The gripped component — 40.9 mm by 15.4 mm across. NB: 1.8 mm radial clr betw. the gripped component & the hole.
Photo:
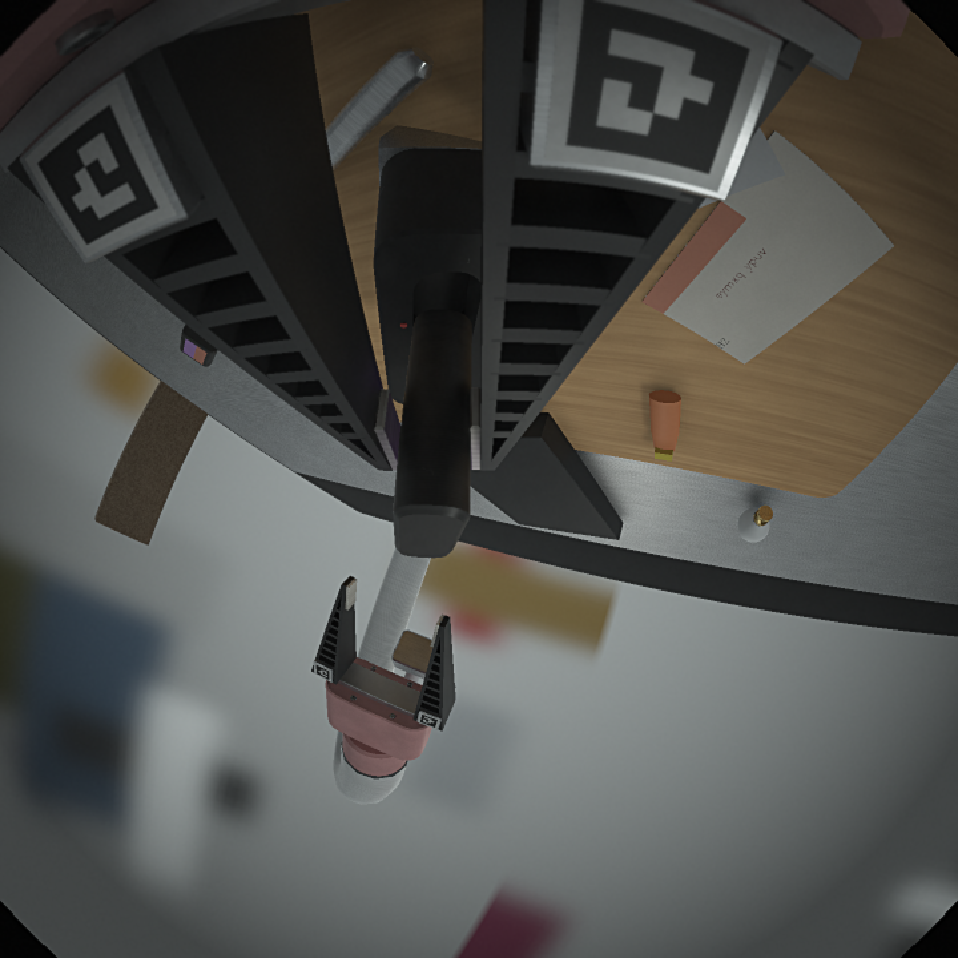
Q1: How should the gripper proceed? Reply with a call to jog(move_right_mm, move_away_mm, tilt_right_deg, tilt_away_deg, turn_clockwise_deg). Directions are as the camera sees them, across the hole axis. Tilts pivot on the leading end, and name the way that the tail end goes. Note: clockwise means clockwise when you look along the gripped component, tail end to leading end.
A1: jog(2.8, -1.6, 7, 8, -3)
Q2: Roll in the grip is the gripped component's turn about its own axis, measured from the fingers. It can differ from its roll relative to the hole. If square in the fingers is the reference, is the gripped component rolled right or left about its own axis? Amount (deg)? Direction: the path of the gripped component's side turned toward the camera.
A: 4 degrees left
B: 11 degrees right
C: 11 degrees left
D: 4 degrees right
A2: B
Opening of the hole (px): (444,323)
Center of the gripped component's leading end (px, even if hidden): (437,357)
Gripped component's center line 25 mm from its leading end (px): (432,430)
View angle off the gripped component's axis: 49 degrees
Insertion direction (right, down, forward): [-0.11, -0.96, 0.26]
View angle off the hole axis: 52 degrees
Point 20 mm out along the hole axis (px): (449,379)
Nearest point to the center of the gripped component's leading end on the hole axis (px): (447,353)
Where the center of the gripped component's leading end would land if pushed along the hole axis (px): (435,327)
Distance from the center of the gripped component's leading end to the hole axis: 3.2 mm
